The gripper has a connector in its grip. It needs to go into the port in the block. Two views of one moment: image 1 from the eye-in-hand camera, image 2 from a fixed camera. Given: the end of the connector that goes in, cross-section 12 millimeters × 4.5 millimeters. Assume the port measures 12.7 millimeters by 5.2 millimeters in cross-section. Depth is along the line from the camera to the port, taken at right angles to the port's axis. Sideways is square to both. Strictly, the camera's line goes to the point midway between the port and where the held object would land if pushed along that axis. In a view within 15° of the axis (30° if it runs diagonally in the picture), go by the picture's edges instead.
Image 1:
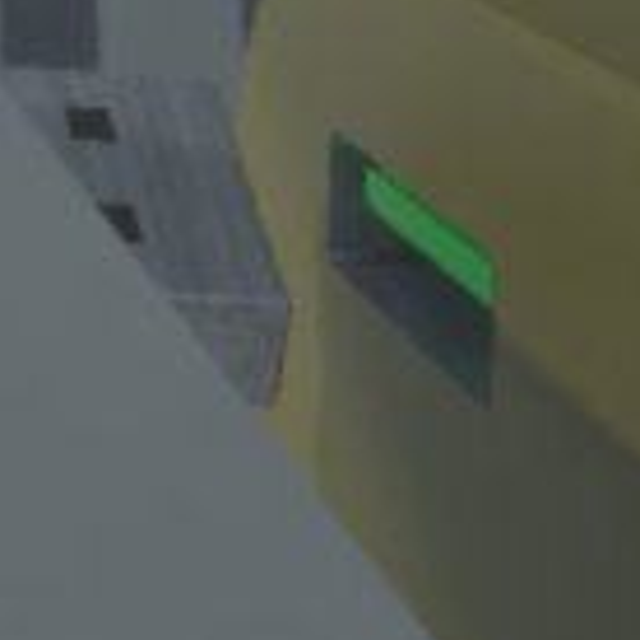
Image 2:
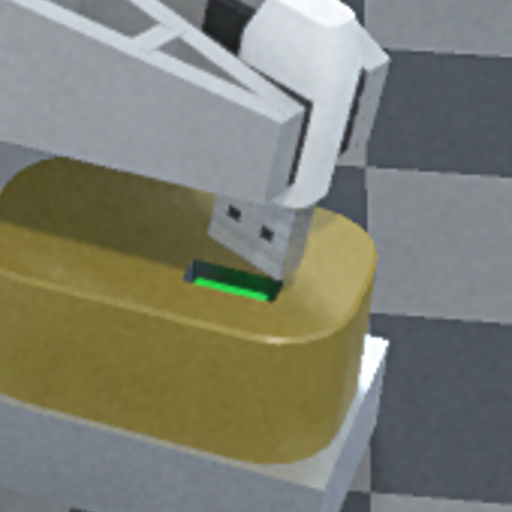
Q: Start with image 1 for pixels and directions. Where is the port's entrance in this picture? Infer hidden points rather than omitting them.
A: (403, 257)
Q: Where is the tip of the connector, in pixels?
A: (244, 232)
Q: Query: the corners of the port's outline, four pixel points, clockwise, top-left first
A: (330, 126), (494, 252), (492, 416), (327, 262)
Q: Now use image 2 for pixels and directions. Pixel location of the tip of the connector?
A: (252, 251)
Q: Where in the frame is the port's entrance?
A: (233, 280)
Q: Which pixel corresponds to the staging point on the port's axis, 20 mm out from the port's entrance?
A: (244, 151)
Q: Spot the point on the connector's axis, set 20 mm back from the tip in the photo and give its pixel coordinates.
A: (284, 123)
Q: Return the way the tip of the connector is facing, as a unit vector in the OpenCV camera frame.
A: [-0.12, 0.74, 0.67]
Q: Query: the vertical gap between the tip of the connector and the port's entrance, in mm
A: 5.2 mm
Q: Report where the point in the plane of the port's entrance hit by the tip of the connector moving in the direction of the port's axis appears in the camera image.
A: (249, 284)
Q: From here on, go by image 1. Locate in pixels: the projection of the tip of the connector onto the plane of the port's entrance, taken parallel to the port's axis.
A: (375, 235)
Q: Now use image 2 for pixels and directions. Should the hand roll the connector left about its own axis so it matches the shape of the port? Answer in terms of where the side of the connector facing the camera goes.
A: No
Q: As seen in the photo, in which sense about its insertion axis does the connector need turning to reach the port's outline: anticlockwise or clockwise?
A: anticlockwise
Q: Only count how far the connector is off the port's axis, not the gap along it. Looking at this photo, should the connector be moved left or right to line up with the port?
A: It should be moved left.
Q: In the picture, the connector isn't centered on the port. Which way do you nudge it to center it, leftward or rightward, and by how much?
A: Leftward, 2.2 mm
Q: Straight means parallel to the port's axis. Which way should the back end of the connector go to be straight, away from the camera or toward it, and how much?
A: Away from the camera, 2 degrees.
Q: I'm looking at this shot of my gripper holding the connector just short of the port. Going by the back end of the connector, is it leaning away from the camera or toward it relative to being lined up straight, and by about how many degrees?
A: Toward the camera, 2°
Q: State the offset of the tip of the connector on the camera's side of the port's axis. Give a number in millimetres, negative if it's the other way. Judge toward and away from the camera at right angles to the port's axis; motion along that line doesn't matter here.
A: 0.5
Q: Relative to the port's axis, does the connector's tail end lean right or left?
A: Right
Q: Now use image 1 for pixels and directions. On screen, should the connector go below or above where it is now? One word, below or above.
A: below
